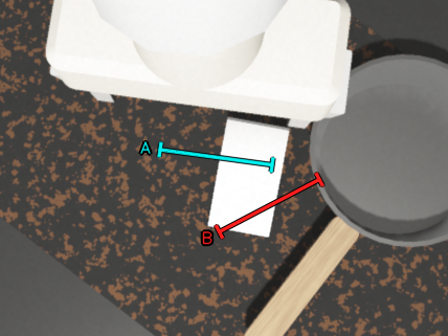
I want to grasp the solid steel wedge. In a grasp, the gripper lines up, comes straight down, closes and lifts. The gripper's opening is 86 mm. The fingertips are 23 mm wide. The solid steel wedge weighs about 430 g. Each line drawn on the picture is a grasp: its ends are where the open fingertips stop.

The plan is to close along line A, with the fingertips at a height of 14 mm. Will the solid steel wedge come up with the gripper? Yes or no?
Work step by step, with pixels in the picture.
Open fingertips: [160, 149] and [272, 164]
Way in: a finger hits the solid steel wedge at [285, 149].
Answer: No
